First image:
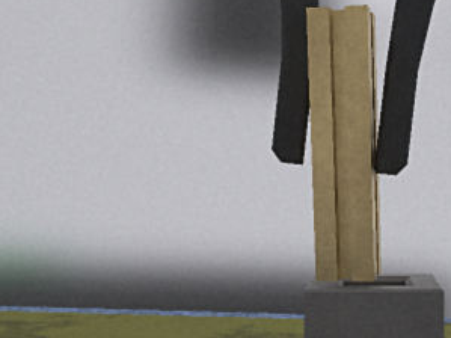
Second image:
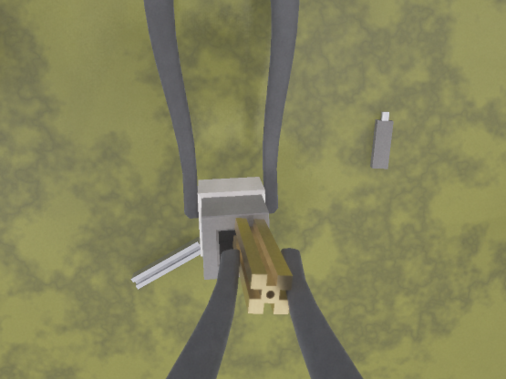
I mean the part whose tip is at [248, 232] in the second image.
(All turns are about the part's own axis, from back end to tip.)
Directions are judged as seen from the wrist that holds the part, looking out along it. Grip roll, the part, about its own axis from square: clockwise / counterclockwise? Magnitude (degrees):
Clockwise, 7°
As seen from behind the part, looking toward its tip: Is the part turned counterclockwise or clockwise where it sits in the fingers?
Clockwise
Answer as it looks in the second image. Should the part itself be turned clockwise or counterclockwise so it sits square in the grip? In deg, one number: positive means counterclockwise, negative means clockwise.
7
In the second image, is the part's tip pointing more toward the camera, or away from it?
Away
